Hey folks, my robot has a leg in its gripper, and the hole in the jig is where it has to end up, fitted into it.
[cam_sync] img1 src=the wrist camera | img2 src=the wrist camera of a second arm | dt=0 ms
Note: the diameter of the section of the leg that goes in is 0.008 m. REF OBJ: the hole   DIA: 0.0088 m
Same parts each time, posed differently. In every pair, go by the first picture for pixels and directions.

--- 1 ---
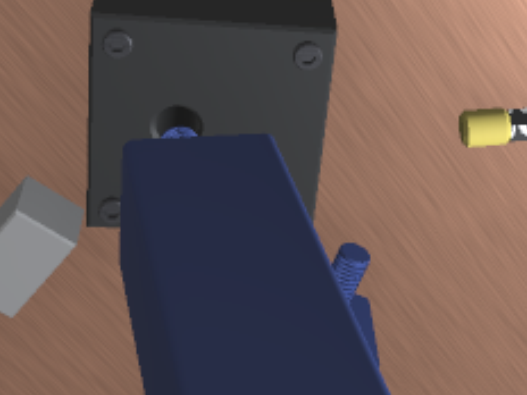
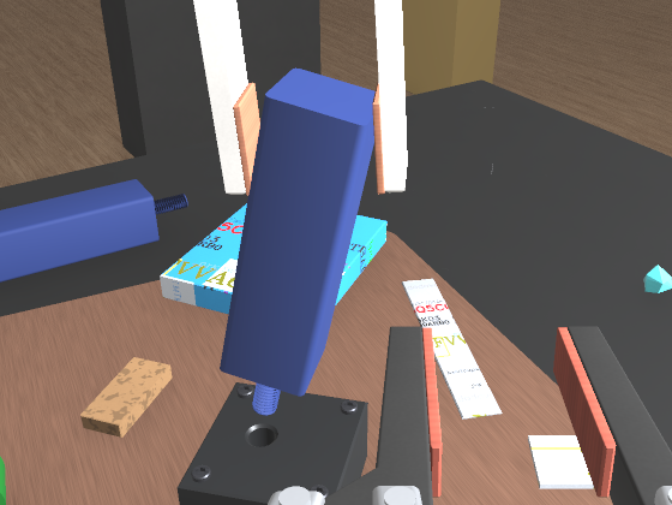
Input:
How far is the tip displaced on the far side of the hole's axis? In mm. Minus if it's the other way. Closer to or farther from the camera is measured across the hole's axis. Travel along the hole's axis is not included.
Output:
-2
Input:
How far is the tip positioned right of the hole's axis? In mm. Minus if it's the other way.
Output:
1
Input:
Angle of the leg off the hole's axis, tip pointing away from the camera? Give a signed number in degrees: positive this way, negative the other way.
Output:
2
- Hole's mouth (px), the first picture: (176, 127)

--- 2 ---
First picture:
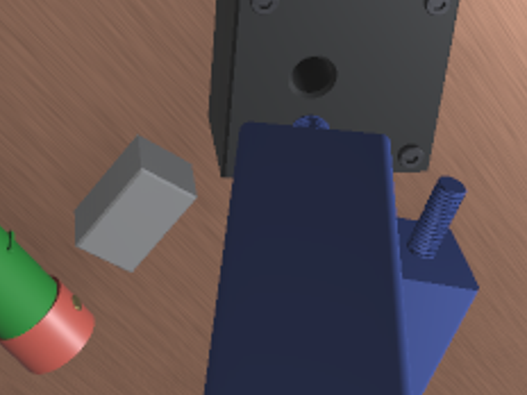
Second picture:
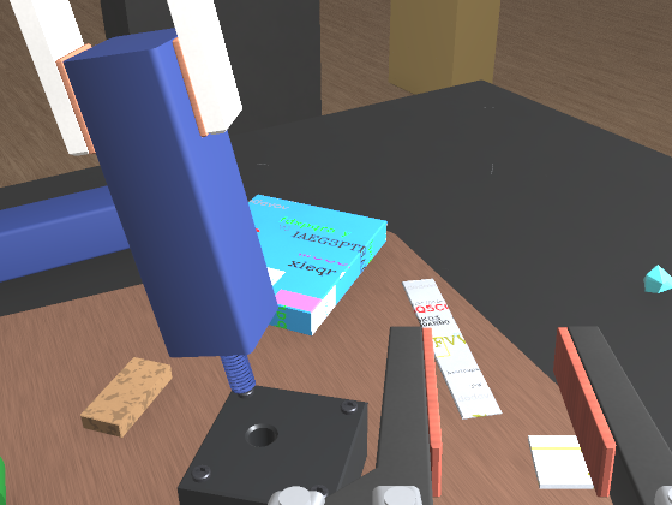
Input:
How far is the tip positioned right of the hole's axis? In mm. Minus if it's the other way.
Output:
-4
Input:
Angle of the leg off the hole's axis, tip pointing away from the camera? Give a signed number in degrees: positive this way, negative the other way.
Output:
6
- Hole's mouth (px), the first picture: (312, 77)

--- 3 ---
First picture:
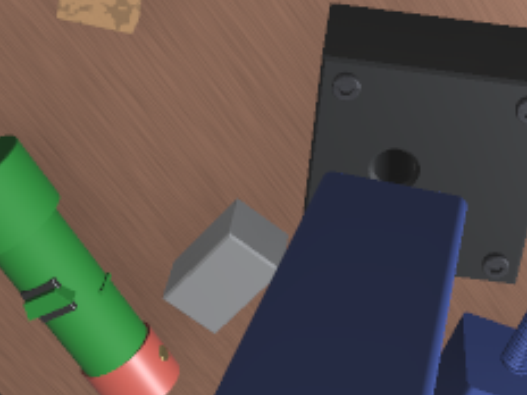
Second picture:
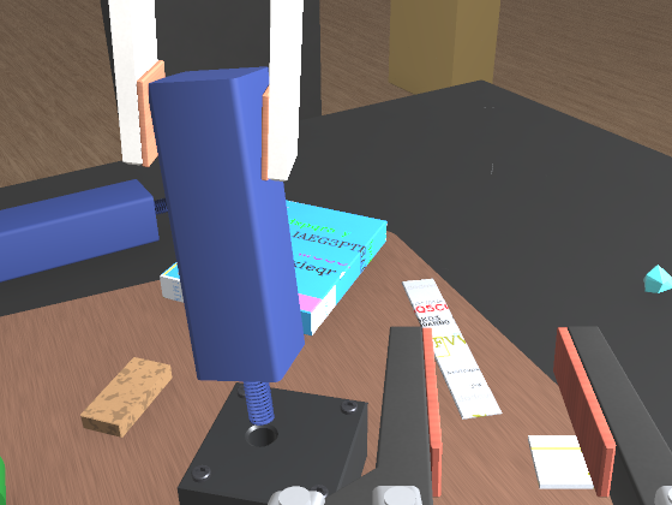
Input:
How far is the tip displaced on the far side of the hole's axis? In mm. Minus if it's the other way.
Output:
2
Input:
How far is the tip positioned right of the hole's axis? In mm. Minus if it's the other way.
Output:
1
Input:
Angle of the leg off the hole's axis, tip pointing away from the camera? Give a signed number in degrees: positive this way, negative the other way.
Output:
11
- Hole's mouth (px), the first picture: (394, 169)

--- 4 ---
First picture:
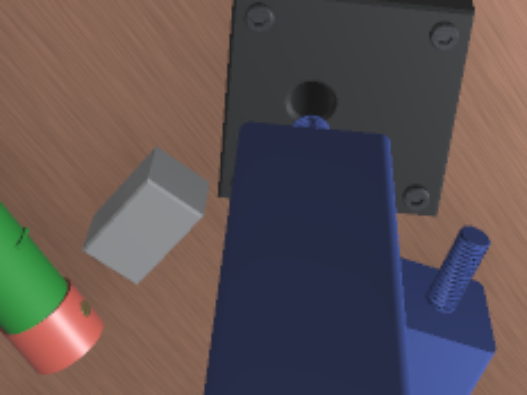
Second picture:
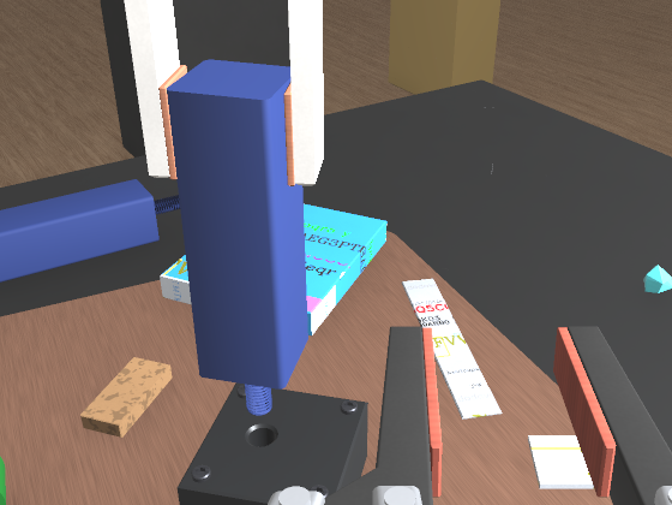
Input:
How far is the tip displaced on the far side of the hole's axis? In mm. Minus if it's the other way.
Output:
0
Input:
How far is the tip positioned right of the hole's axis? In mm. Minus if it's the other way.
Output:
0
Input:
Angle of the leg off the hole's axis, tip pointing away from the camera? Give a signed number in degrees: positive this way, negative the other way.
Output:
0
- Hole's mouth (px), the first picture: (311, 102)
